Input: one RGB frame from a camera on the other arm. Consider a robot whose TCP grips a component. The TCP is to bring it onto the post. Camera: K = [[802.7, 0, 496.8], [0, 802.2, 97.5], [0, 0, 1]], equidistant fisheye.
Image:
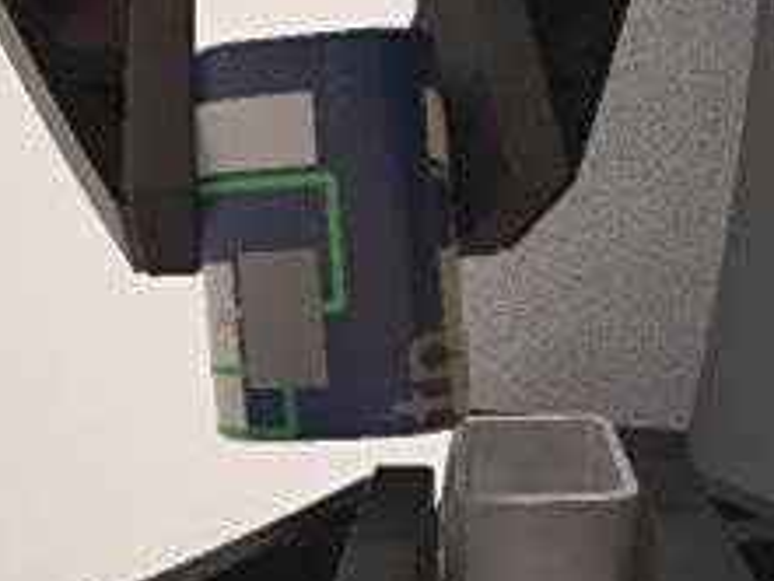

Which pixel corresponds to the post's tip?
(535, 452)

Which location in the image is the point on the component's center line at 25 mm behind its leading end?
(333, 125)

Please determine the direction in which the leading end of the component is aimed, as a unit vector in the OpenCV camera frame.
[0.10, 0.98, -0.20]

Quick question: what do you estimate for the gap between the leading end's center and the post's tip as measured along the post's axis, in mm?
3.6 mm

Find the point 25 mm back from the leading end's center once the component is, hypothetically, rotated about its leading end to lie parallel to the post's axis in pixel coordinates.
(353, 120)

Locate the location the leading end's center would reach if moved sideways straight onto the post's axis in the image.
(535, 414)

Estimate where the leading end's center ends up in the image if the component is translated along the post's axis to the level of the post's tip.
(359, 449)

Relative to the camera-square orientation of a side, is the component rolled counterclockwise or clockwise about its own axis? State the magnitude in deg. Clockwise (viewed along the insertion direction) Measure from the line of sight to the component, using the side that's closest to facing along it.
clockwise, 10°

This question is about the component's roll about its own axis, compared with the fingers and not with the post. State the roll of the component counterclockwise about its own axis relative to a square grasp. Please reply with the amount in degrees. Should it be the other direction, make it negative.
-20

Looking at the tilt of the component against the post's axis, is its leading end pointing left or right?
right

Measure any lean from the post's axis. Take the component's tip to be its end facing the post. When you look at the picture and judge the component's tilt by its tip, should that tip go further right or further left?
The tip should go further left.

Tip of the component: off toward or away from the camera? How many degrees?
Toward, 8°

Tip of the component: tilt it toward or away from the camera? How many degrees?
Away, 8°

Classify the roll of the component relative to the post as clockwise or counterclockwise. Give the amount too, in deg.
counterclockwise, 1°

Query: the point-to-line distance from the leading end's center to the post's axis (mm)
15.2 mm
